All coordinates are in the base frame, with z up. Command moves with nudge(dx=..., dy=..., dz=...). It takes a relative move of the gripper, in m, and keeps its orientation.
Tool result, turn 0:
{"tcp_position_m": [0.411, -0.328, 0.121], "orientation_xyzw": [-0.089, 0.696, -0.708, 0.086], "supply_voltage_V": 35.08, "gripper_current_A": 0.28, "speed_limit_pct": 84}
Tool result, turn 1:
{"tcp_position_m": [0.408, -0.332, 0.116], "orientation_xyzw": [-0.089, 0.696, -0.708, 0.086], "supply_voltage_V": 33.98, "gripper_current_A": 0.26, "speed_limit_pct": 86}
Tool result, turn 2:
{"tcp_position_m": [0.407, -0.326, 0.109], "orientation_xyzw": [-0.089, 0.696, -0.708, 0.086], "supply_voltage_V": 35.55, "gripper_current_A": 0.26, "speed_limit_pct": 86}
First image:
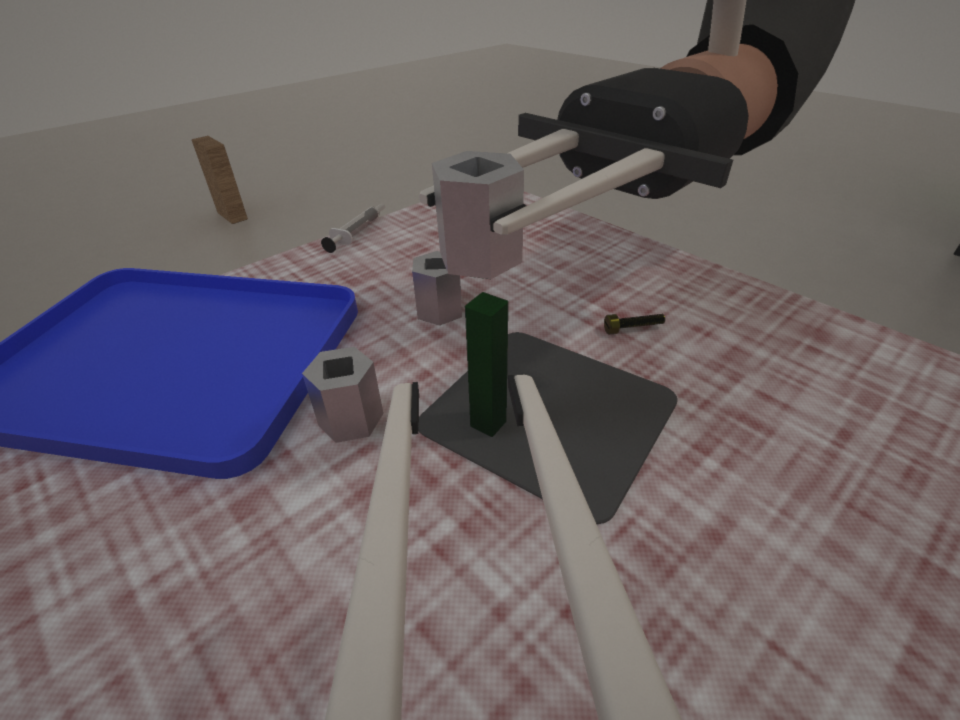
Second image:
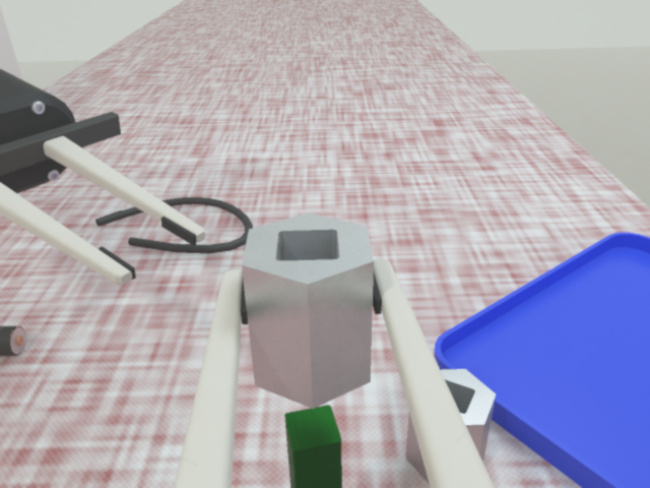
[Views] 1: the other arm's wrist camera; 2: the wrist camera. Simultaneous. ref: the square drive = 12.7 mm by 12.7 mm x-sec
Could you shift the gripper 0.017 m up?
nudge(dx=0.000, dy=0.000, dz=0.017)
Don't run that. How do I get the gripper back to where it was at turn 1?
nudge(dx=0.001, dy=-0.006, dz=0.007)
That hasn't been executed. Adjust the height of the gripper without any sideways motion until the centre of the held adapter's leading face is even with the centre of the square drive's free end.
nudge(dx=0.000, dy=0.000, dz=-0.020)
